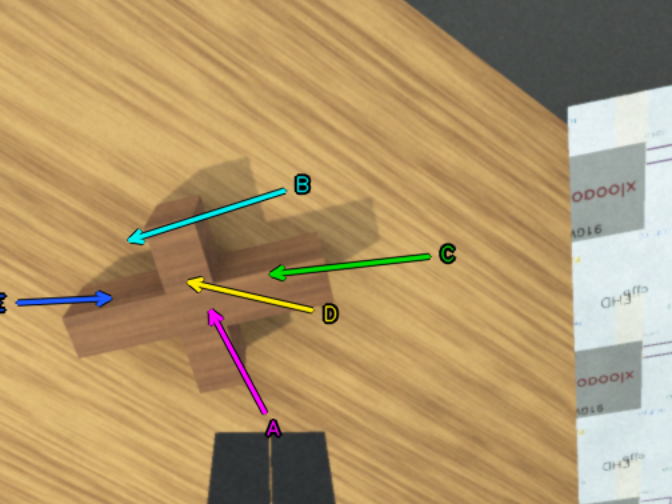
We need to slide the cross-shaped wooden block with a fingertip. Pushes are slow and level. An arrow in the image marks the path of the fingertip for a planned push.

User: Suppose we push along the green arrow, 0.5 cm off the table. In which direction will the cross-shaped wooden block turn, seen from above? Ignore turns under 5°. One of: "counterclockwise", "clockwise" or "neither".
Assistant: neither
